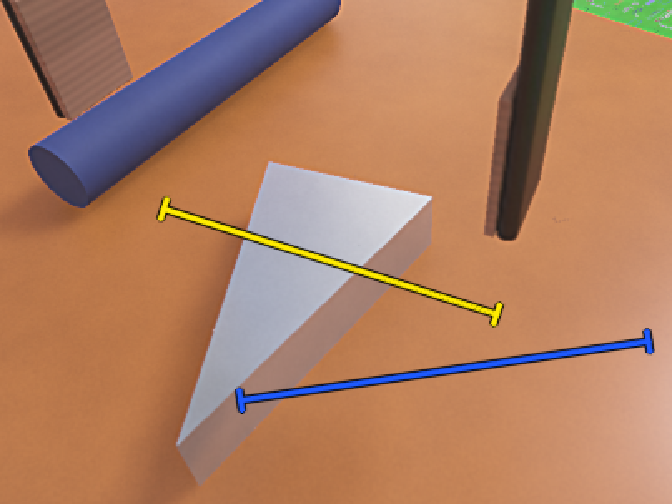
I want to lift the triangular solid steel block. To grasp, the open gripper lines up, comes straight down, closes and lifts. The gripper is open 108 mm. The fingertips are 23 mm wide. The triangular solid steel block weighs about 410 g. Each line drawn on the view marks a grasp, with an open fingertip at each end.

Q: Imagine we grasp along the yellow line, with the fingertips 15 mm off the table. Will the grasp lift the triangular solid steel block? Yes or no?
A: Yes
